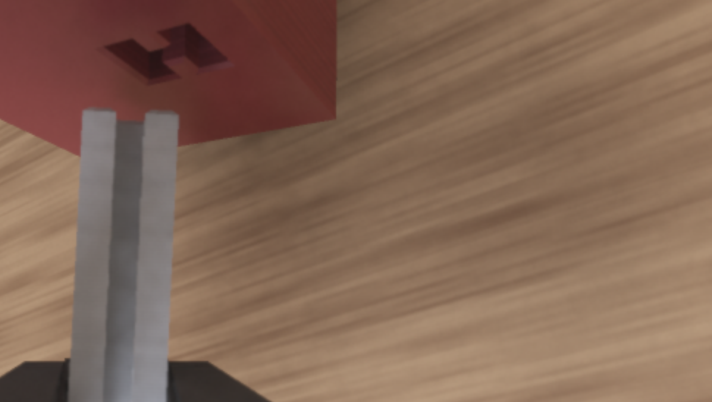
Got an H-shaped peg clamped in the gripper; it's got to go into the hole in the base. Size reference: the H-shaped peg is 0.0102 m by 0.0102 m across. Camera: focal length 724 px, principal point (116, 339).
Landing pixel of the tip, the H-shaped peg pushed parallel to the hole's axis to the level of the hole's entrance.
(131, 66)
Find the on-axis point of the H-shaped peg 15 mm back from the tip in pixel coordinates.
(123, 254)
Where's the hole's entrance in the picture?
(166, 57)
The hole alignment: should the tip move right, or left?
Right
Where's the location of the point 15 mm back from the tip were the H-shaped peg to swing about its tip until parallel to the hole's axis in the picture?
(127, 253)
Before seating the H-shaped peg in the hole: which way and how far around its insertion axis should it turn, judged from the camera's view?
counterclockwise 32°
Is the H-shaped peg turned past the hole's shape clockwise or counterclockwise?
clockwise
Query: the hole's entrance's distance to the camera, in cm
8.6 cm
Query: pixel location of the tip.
(130, 123)
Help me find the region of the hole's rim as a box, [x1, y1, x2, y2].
[106, 25, 225, 83]
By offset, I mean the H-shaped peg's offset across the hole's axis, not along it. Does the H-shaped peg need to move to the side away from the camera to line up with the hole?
No
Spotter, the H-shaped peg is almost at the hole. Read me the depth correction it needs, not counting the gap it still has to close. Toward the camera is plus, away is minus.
+2.3 mm
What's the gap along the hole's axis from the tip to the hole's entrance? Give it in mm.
6.6 mm
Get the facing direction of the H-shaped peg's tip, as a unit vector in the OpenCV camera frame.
[0.05, -1.00, 0.04]
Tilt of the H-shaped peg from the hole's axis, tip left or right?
Right
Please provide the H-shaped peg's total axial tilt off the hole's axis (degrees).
2°
